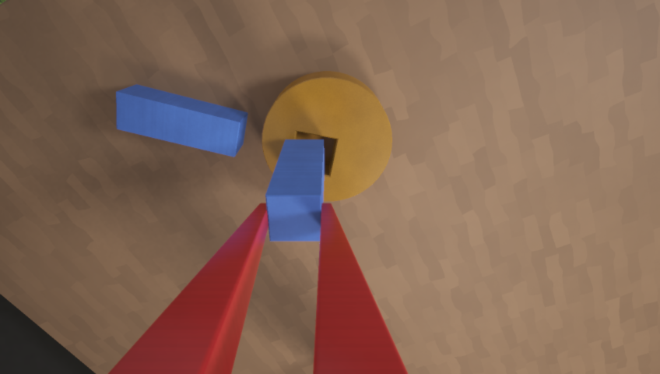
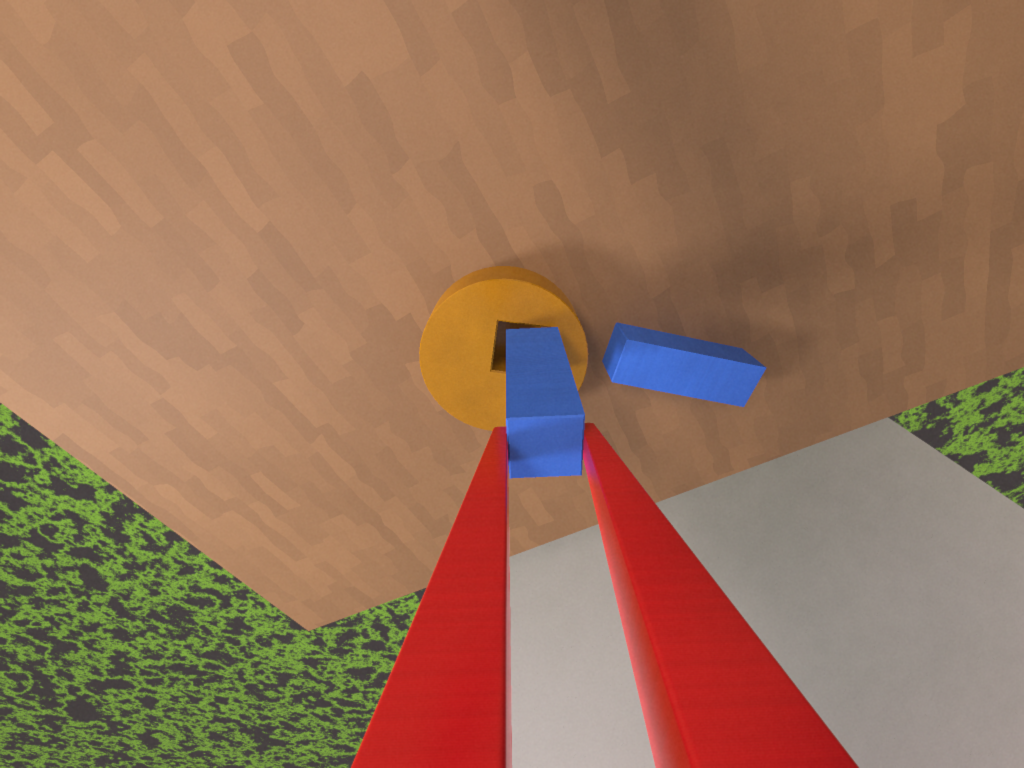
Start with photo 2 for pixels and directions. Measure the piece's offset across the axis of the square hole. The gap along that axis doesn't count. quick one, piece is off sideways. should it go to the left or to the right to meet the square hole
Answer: to the left
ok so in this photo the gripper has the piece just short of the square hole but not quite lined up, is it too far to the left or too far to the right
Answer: too far to the right
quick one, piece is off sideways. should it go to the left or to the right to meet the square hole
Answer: to the left
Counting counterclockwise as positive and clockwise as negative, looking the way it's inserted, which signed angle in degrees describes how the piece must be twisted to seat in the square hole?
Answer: -10.9°
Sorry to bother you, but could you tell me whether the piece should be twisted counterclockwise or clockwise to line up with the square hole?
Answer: Clockwise
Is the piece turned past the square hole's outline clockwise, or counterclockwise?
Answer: counterclockwise
